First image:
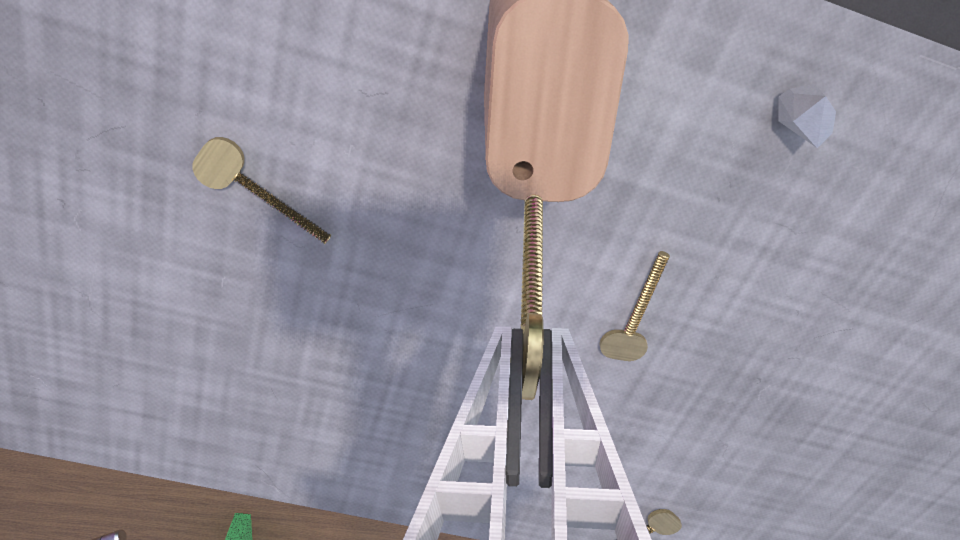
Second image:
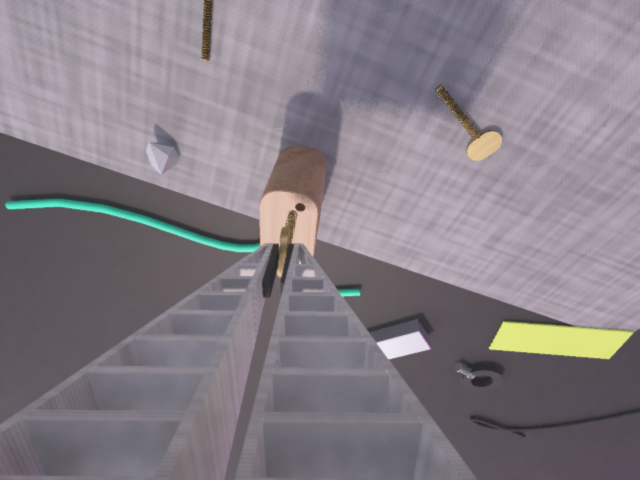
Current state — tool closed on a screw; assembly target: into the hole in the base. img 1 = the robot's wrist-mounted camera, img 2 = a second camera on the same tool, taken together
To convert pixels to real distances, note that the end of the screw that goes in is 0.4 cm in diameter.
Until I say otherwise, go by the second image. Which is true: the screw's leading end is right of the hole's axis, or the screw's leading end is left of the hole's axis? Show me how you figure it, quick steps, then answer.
Tip at [292, 214], hole at [300, 207]
Gap along the axis ≈ 9.4 mm
Pushed straight in, it lands at [296, 202]
Its miss has a component of 5.2 px left
Scale that way ≈ 2.25 px/mm
Offset = 5.2 / 2.25 = 2.3 mm
Answer: left

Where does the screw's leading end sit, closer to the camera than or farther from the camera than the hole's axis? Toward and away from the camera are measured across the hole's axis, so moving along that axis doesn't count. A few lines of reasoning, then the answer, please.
The second image: tip at [292, 214], hole at [300, 207]
The first image: tip at [533, 200], hole at [523, 170]
Let g be the gap along the axis, d the offset away from the second image's camera, and s the offset to the right in the second image
s ≈ -2.3 mm
In the second image it looks 3.5 mm out along the axis: 0.57 g + 0.82 d + 0.01 s = 3.5
In the first image it looks 6.5 mm out along the axis: 0.41 g - 0.85 d - 0.34 s = 6.5
Solving: g = 9.4 mm, d = -2.2 mm
Answer: closer

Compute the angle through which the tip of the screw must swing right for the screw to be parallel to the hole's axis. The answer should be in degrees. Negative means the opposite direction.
1

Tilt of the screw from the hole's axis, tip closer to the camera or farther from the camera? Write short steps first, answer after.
Tip at [292, 214]
30 mm back along its center line: [286, 241]
If it were straight, that would be at [280, 262]
The difference has a component of 18.6 px closer to the camera
At about 2.1 px/mm, that's 18.6 / 2.1 = 8.9 mm
Its tail end leans asin(8.9 / 30) = 17° that way, so its tip points farther from the camera
Answer: farther
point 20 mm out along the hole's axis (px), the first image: [529, 212]
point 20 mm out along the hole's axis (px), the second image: [293, 235]
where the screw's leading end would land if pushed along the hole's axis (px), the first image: [530, 181]
